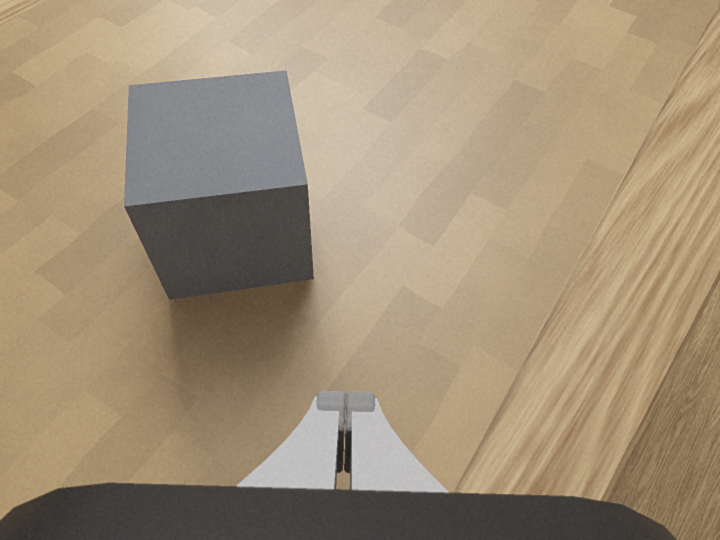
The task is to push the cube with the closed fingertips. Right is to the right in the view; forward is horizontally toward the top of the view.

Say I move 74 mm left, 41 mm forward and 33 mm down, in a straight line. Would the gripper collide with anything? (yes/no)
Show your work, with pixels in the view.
Path of the gripper's tip: (345, 411) to (112, 317)
Height above the table: 44 mm to 11 mm
Nothing is in the way.
Answer: no

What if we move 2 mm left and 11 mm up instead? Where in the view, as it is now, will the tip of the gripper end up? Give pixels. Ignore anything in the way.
(337, 393)

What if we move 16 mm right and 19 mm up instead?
(422, 381)

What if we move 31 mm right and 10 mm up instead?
(488, 398)

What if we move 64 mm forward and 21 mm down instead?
(347, 243)
